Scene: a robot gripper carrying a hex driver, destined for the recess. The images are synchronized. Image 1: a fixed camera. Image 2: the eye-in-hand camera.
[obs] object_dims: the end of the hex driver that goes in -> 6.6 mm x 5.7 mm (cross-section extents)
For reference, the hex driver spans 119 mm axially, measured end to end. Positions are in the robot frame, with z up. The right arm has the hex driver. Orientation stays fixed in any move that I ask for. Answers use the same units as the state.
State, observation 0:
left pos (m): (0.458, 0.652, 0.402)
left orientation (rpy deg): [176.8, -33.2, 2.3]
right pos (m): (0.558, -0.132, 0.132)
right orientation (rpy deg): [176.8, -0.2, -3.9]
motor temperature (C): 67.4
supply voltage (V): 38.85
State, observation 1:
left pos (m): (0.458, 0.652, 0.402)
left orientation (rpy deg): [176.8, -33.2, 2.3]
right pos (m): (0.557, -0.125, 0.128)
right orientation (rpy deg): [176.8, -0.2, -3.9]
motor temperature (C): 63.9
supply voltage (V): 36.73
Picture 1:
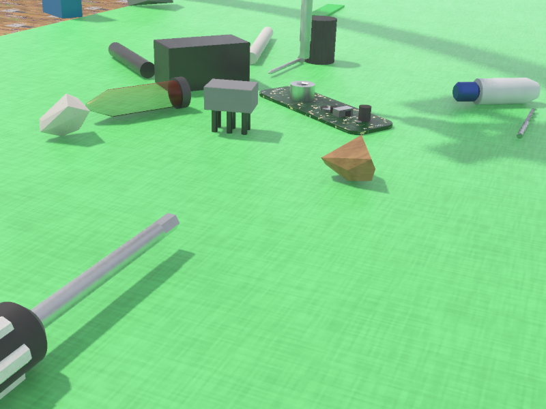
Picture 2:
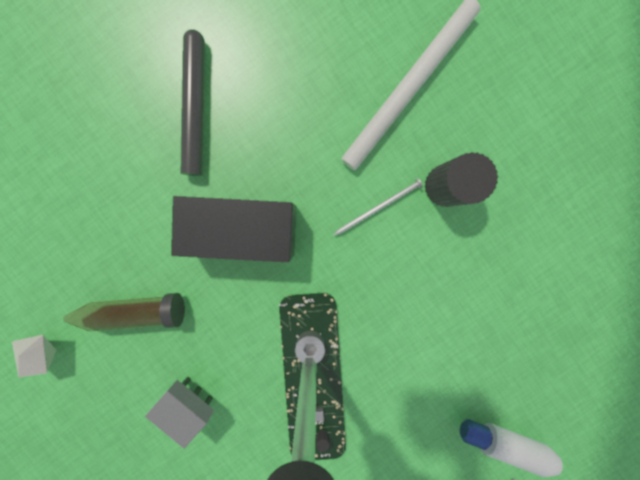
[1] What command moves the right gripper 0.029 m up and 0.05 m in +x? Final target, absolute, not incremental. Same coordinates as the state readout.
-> (0.607, -0.125, 0.157)
